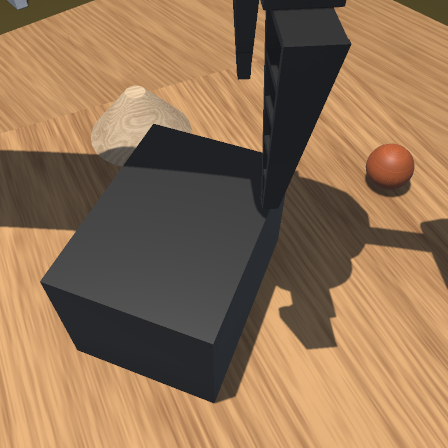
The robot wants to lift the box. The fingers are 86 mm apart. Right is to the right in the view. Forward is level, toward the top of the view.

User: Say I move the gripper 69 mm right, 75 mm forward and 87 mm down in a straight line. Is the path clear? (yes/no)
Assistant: yes
